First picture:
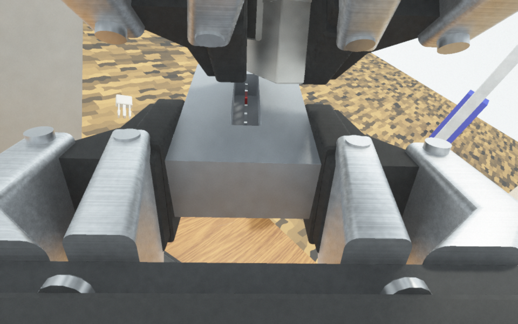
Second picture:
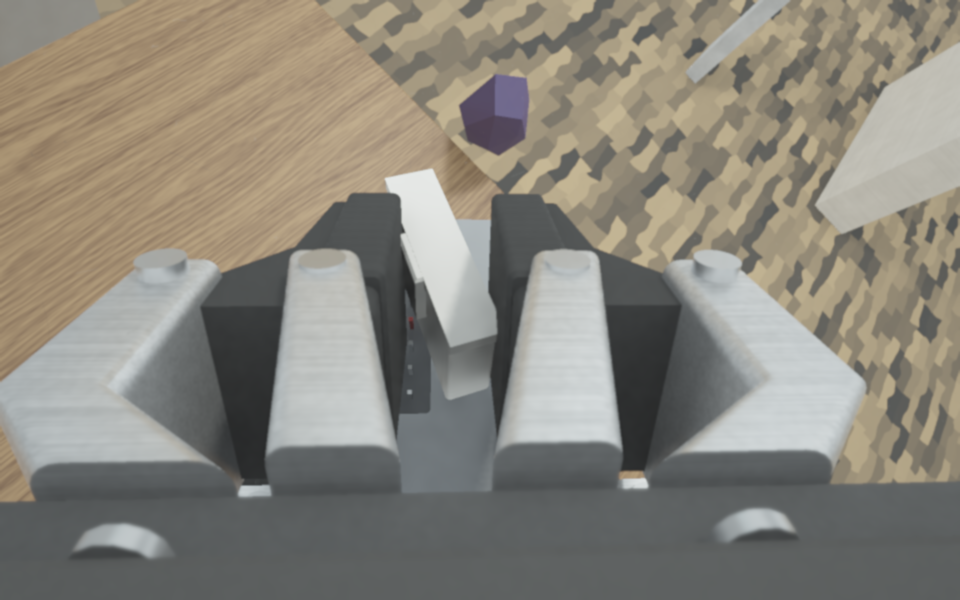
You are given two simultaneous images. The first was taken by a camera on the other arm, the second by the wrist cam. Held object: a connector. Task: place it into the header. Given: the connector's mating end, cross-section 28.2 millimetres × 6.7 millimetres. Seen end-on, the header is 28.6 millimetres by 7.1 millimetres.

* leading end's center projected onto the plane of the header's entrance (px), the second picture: [438, 327]
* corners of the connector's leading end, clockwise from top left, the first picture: [237, 67], [259, 67], [304, 84], [275, 84]
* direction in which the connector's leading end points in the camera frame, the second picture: [-0.07, 0.56, 0.83]
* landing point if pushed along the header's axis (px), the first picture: [264, 96]
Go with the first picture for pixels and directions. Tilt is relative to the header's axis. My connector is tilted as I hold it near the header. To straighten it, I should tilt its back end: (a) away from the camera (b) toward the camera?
b
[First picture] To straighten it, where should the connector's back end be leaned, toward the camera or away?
It should be leaned toward the camera.
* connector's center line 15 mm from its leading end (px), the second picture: [440, 260]
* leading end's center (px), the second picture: [438, 317]
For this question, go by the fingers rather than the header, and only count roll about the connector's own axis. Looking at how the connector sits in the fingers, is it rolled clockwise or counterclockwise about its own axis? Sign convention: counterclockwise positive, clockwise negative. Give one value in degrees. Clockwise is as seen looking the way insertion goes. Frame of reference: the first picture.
18
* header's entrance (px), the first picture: [246, 96]
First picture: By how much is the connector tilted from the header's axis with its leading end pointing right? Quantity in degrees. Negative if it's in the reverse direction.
0
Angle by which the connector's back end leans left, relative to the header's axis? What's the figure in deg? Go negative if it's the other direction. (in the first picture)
0
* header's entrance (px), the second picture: [410, 328]
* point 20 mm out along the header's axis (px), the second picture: [402, 289]
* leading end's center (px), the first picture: [266, 74]
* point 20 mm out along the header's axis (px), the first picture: [248, 13]
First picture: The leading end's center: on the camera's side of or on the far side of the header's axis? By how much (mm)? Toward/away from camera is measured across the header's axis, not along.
far side, 0.2 mm
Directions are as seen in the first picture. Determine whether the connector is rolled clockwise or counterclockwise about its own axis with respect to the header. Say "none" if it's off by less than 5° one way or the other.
counterclockwise
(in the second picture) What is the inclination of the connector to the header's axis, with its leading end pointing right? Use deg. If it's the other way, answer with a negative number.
-2
